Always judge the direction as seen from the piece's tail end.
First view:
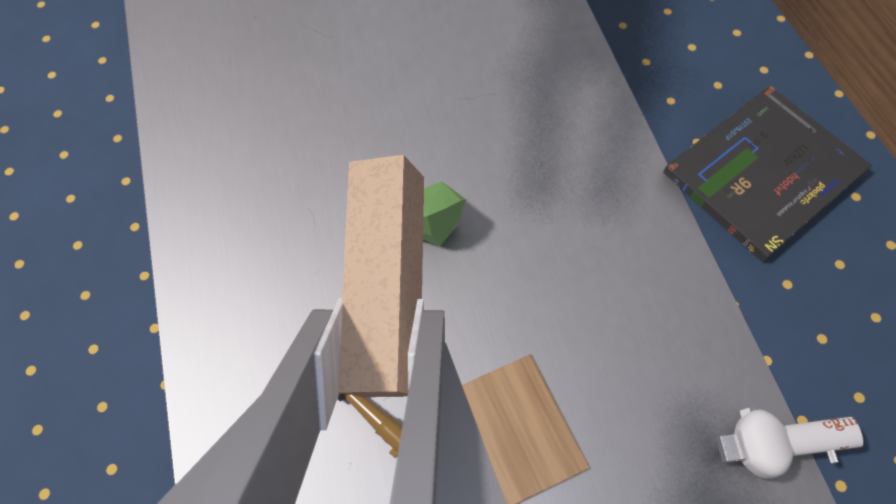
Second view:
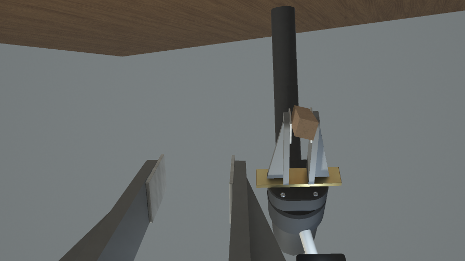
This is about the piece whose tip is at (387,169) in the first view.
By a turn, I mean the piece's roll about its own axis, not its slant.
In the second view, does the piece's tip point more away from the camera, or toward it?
toward
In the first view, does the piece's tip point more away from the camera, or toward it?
away
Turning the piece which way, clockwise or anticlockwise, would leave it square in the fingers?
clockwise
